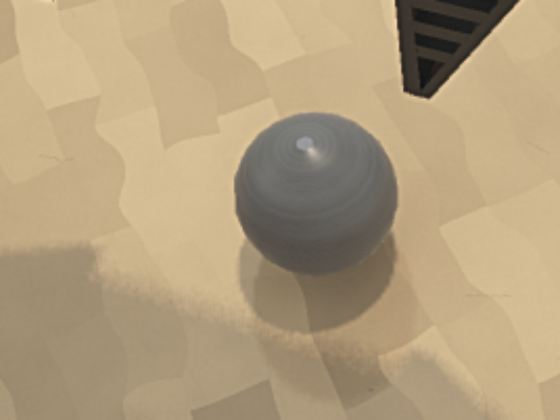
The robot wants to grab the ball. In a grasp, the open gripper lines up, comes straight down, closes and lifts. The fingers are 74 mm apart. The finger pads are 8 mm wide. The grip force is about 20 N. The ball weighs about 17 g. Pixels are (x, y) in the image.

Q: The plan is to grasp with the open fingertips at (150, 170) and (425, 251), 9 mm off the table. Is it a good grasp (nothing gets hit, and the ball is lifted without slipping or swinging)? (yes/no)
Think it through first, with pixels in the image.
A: Way in: clear.
The fingers overlap it by 29 mm from their tips.
Width at the pads: 37 mm
Once gripped, the pads press on it head-on.
Weight: about 17 g
Center of mass: (316, 194), 1 mm horizontally from the middle of where it's gripped
The pads can hold that.
Answer: yes
